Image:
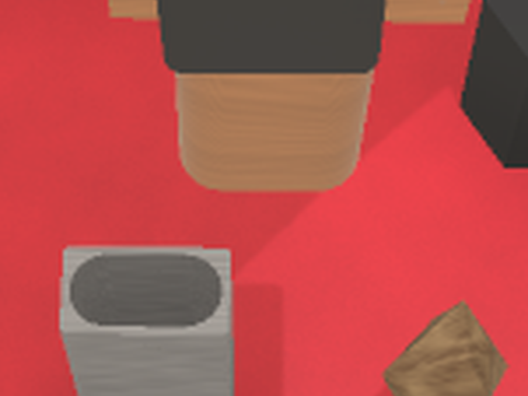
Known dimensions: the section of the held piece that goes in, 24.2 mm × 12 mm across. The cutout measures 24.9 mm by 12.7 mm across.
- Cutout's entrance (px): (145, 290)
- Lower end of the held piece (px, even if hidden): (269, 153)
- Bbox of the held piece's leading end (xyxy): [189, 120, 348, 186]
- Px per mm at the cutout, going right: 6.2
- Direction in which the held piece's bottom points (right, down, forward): [-0.03, 0.32, 0.95]
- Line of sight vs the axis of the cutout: 22°
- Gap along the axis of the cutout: 53.0 mm
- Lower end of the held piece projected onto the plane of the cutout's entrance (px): (266, 299)

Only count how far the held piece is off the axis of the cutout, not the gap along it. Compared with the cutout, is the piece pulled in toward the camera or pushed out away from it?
Pulled in

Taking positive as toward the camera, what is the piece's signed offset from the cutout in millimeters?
+3.0 mm

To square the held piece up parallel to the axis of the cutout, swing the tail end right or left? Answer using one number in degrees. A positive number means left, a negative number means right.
1

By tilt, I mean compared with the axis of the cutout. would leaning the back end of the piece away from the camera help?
yes

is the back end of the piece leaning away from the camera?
no
